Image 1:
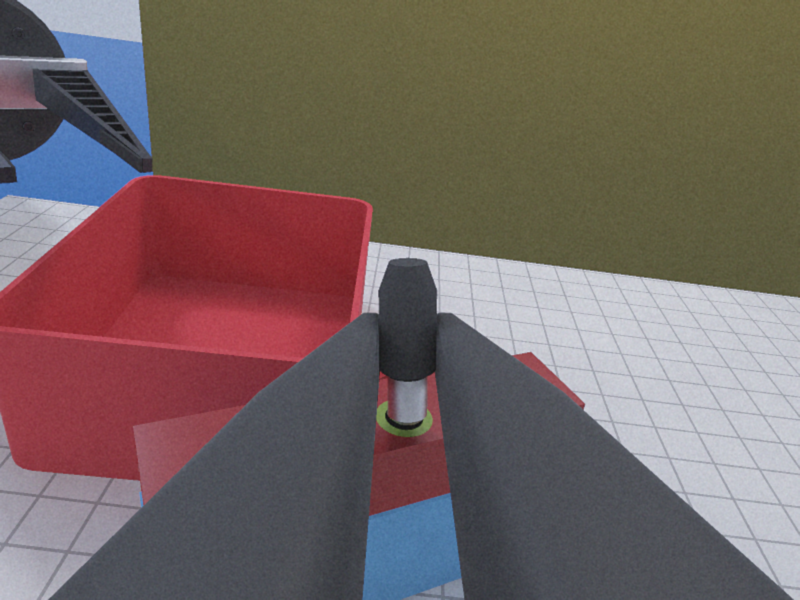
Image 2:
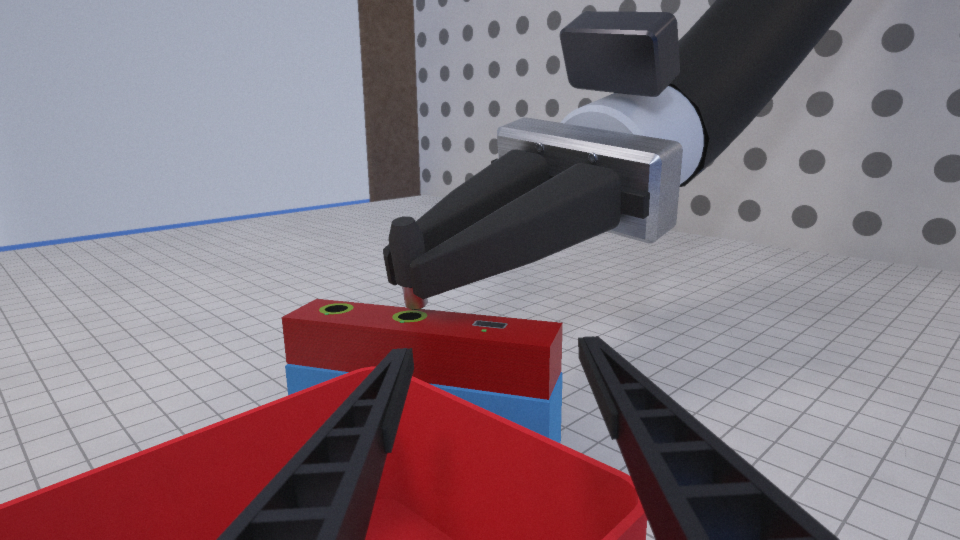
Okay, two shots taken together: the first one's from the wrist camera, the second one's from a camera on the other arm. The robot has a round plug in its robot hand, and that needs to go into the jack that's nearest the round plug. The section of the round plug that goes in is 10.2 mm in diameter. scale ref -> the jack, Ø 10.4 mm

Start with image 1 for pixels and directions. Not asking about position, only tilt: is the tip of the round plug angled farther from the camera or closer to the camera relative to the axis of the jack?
Closer
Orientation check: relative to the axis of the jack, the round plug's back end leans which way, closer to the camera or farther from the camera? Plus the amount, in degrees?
13° farther
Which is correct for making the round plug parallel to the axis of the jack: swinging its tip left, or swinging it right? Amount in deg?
8° left
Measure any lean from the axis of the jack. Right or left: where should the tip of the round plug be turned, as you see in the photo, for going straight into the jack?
left
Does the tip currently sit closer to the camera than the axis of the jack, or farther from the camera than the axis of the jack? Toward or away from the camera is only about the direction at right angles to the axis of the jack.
Closer
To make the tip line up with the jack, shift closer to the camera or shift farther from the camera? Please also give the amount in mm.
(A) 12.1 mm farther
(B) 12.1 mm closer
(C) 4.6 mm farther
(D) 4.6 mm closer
C
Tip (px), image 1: [407, 418]
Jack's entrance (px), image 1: [404, 417]
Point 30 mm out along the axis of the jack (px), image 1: [419, 322]
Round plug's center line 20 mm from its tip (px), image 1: [407, 345]
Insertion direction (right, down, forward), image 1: [-0.12, 0.86, 0.50]
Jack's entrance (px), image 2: [409, 316]
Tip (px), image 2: [417, 305]
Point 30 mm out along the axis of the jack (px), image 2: [406, 249]
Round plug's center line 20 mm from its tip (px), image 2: [410, 266]
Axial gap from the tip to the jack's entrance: 3.6 mm
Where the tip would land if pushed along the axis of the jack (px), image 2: [417, 313]
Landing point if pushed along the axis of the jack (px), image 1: [405, 429]
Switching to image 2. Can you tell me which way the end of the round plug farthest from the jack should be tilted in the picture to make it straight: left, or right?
Right
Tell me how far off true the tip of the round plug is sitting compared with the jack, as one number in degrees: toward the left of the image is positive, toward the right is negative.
-6°
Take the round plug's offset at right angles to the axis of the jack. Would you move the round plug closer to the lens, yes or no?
Yes
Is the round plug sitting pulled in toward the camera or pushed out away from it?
Pushed out away from the camera, 3.3 mm.
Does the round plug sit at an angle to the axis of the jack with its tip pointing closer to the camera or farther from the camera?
Farther
